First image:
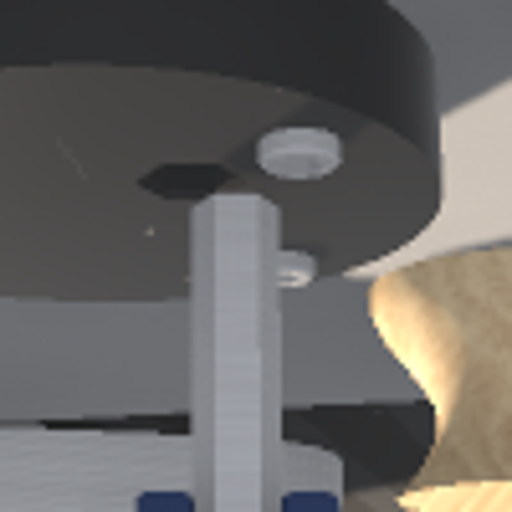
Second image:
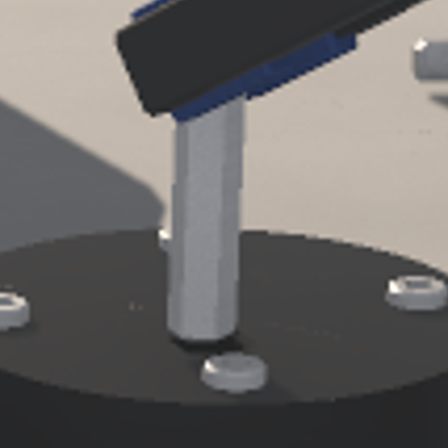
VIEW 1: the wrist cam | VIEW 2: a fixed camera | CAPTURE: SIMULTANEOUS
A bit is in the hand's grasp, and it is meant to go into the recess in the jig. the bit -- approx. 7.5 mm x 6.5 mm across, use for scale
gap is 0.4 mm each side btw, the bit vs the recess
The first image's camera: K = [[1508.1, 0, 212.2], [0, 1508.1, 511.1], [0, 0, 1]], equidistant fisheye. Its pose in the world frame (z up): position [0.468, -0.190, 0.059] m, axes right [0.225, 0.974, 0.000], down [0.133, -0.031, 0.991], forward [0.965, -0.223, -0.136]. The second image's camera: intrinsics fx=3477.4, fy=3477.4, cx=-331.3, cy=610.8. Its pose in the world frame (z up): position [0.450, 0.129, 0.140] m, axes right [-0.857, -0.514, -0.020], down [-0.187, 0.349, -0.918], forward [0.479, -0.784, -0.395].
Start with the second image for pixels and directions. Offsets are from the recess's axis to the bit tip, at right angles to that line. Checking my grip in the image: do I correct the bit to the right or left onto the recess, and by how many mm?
Right, 1 mm
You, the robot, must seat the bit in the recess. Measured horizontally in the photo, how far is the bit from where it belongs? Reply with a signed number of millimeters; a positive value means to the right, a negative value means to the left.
-1 mm
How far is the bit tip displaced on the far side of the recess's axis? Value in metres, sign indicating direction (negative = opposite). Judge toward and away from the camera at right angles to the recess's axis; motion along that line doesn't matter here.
-0.004
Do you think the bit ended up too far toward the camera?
Yes
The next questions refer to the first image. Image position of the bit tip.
(235, 202)
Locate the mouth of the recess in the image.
(190, 182)
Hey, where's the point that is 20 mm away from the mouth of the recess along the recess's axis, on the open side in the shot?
(190, 402)
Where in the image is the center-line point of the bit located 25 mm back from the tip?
(236, 485)
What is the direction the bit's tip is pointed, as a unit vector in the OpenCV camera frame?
[0.00, -0.99, 0.14]
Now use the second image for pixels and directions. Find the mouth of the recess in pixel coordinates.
(212, 341)
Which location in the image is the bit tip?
(201, 332)
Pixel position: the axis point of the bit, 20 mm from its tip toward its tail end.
(208, 159)
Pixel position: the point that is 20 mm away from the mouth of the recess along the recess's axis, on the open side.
(220, 169)
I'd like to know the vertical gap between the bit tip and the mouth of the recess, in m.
0.002 m
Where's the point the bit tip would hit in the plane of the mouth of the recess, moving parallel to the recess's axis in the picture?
(200, 352)
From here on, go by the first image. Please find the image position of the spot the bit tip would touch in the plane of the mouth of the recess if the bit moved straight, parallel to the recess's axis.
(235, 177)
